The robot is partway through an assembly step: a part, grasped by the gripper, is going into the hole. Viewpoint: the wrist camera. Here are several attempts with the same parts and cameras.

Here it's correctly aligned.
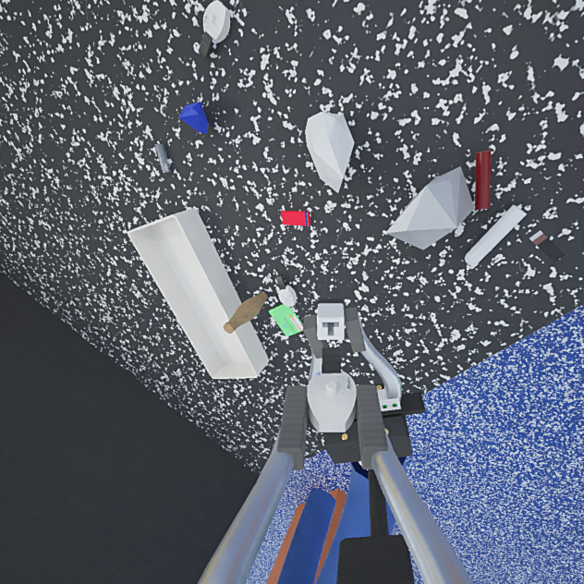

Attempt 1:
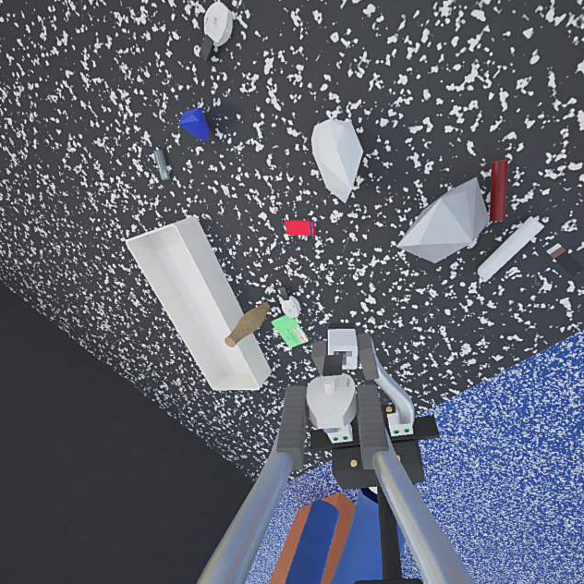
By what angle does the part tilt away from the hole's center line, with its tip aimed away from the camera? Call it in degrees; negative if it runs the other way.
9
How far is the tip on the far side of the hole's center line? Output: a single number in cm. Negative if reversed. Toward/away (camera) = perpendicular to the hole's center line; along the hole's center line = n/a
-0.18
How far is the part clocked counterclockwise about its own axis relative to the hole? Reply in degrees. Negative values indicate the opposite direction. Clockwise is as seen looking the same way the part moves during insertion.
6
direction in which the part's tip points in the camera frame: [0.05, -0.33, 0.94]
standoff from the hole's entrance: 0.45 cm

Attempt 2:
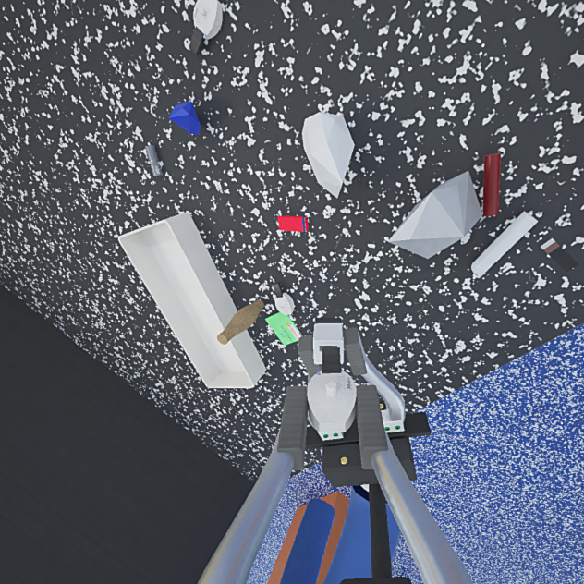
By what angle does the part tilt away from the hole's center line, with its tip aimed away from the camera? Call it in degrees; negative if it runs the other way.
0
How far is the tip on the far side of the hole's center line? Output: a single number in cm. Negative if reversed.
-0.17
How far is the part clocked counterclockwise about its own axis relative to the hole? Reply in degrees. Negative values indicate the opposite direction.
0
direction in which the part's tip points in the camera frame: [0.00, -0.48, 0.88]
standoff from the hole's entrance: 0.30 cm

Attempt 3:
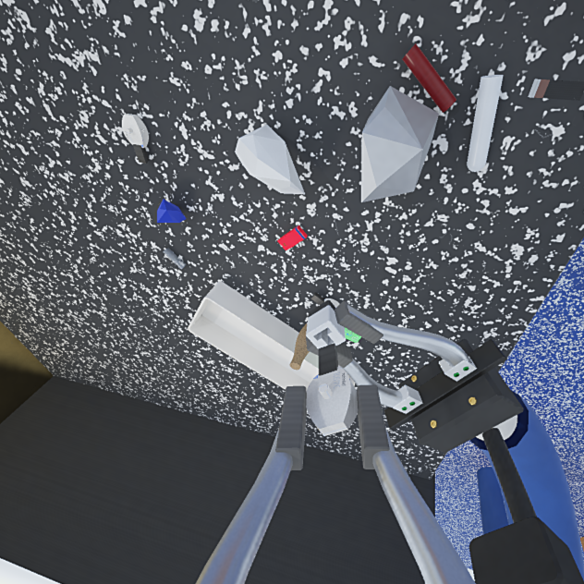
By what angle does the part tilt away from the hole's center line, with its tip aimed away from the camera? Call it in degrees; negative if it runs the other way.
-3
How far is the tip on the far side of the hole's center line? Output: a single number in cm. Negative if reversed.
0.29
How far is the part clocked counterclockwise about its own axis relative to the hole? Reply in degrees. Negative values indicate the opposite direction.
-13
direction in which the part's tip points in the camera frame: [-0.03, -0.53, 0.85]
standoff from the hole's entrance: 0.79 cm

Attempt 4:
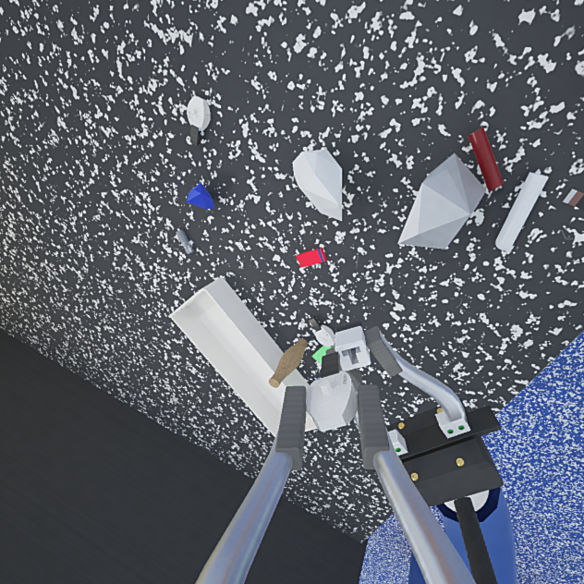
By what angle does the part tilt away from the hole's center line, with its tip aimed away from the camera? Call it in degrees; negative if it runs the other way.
1
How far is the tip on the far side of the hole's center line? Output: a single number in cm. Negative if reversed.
0.08
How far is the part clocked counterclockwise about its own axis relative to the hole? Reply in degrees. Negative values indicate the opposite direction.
1
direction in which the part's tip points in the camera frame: [0.02, -0.35, 0.93]
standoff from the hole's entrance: 0.26 cm

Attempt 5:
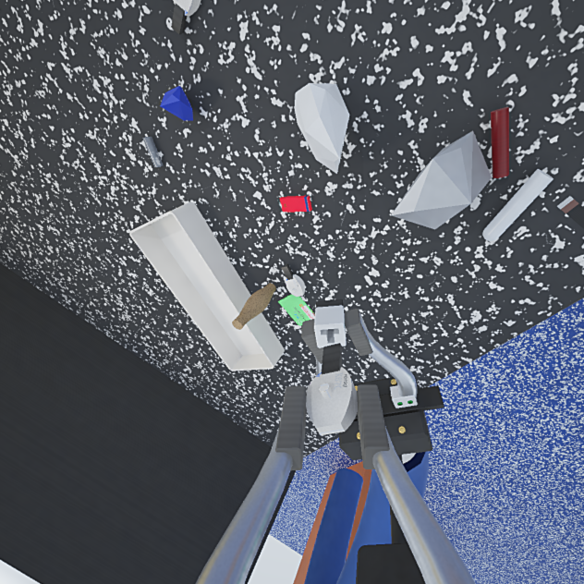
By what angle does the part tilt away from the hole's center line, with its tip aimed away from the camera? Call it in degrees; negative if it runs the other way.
0
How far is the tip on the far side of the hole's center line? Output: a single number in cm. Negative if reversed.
0.29
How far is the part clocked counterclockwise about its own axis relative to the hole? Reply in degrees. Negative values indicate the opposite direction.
14
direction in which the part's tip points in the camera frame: [0.05, -0.54, 0.84]
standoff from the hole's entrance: 0.81 cm

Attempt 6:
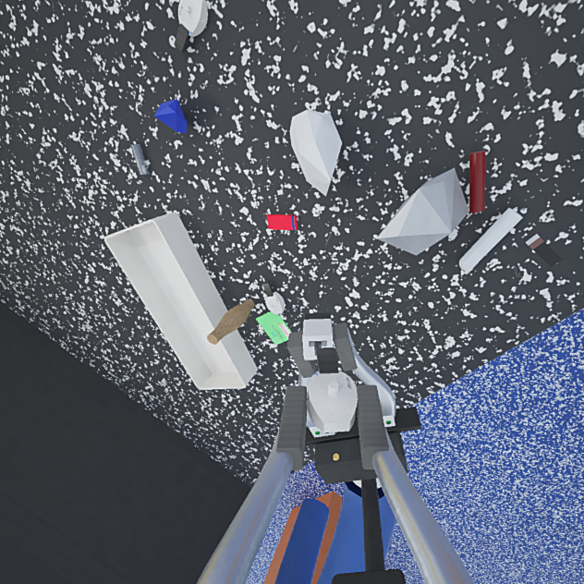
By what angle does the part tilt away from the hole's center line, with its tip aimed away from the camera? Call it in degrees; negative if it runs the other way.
0
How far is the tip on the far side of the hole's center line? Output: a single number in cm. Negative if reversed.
0.01
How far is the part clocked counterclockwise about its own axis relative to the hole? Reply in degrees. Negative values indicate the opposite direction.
-4
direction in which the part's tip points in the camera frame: [-0.12, -0.47, 0.87]
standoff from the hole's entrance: 0.50 cm

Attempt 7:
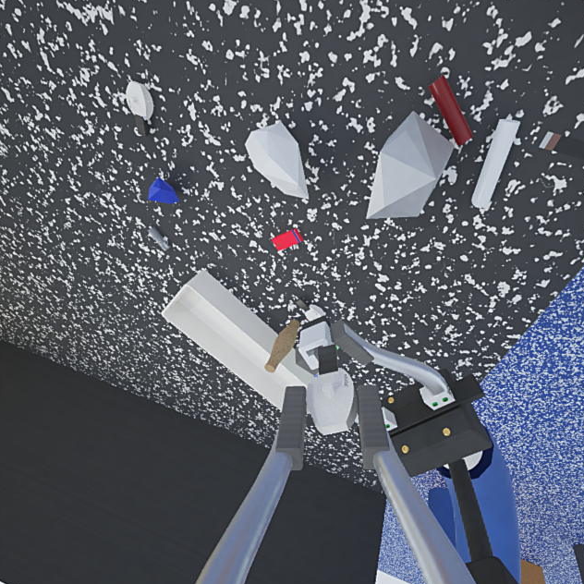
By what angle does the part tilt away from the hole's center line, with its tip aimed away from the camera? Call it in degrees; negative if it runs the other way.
-3
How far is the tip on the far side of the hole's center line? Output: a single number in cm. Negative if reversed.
-0.25
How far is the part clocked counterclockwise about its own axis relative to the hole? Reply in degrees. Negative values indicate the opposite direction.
-12
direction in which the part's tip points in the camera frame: [-0.05, -0.52, 0.85]
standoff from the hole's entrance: 0.05 cm
